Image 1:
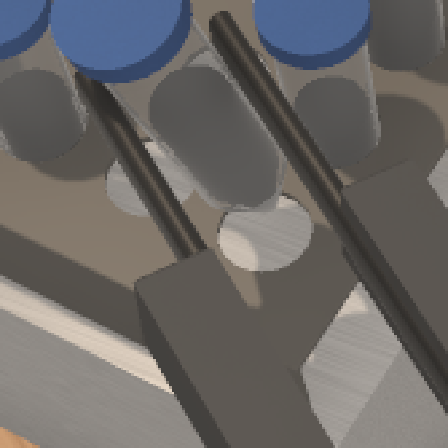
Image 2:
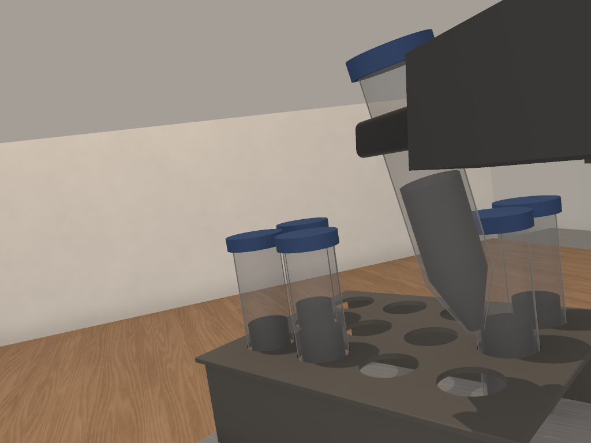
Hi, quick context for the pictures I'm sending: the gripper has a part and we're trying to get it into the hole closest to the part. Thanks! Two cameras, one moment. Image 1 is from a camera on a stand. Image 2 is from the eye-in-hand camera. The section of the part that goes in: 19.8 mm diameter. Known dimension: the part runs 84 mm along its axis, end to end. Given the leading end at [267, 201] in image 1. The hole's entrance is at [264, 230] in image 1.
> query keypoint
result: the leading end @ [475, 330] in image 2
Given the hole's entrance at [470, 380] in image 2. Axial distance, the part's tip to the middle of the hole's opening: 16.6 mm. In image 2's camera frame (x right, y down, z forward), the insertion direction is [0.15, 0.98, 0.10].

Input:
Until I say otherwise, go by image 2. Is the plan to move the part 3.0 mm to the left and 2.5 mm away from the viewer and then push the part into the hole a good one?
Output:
Not yet. Tilt the part's tail end 10° to the right and 7° away from the viewer, pivoting on its leading end. Then make that move, and slide it straight in.
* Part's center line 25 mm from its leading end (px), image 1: [228, 152]
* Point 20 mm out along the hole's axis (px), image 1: [251, 183]
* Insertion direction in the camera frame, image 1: [-0.03, 0.49, 0.87]
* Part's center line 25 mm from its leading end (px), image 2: [451, 251]
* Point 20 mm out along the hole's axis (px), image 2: [463, 316]
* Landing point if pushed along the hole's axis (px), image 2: [481, 384]
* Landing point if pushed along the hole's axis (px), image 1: [277, 240]
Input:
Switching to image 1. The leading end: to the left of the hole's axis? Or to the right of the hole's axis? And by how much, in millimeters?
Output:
2.0 mm right
